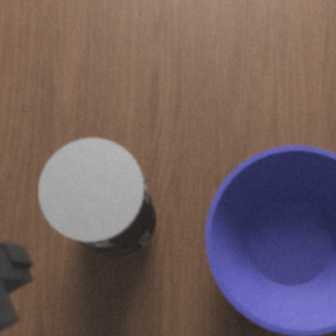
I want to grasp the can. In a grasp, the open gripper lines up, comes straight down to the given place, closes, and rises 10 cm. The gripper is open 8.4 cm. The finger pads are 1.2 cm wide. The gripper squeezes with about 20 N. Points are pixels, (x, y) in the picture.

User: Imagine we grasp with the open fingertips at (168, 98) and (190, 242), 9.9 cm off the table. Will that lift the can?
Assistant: No.
